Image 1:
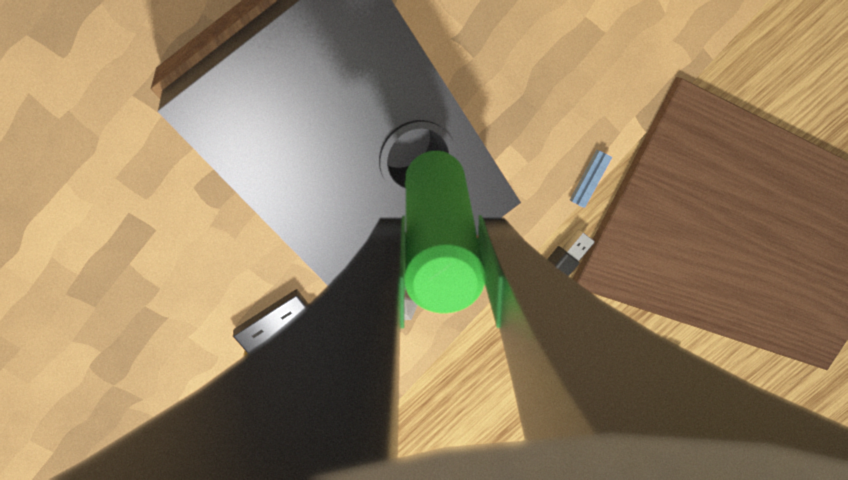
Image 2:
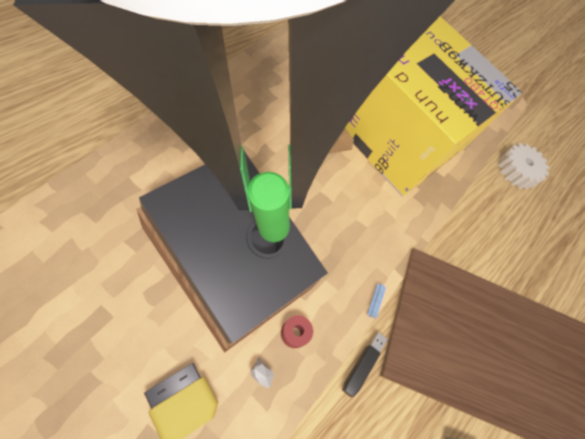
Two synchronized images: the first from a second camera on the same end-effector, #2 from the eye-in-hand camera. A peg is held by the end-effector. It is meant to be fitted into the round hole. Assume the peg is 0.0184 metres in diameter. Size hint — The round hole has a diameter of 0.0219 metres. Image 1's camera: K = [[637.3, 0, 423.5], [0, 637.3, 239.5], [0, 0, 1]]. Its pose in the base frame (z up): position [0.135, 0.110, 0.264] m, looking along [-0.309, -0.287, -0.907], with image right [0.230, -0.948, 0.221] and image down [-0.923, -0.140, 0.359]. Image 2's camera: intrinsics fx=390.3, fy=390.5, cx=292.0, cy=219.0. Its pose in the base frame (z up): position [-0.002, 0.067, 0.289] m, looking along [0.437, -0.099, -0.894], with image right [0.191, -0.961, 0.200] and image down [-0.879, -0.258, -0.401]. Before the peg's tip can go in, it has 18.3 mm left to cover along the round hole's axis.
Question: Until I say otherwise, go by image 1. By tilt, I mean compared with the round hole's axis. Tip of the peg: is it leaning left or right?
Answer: Right.

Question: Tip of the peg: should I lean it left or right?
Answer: Left.

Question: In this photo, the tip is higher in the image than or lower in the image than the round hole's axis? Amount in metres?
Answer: 0.001 m higher

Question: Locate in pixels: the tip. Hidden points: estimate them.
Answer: (435, 176)

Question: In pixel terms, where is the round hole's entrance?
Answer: (418, 160)

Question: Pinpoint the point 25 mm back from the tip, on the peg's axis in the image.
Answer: (438, 211)

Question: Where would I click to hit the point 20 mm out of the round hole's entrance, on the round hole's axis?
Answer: (437, 182)

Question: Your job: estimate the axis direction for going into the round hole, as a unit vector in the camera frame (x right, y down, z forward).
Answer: [-0.29, -0.45, 0.84]

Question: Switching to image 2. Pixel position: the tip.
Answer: (274, 227)

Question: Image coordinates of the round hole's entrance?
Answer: (267, 237)

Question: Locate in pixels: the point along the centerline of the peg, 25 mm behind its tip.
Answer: (272, 214)

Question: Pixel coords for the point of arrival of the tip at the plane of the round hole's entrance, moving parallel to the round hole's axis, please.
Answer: (267, 235)

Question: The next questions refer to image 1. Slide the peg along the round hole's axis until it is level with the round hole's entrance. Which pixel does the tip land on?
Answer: (418, 156)
